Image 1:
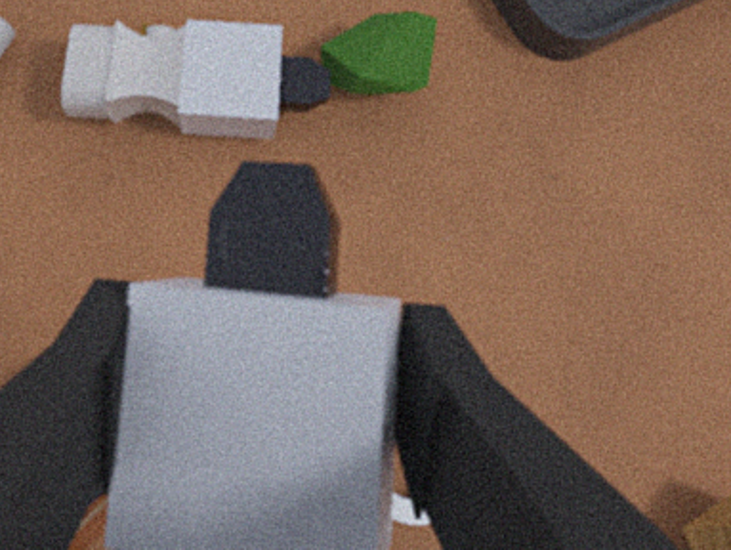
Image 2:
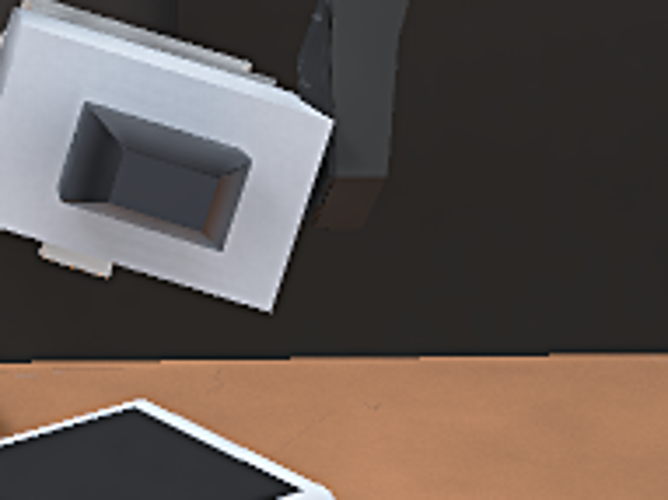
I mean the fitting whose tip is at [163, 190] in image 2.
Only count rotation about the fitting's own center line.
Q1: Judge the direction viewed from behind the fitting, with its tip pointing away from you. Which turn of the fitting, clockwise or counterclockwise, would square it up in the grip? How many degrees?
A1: Clockwise, 17.2 degrees
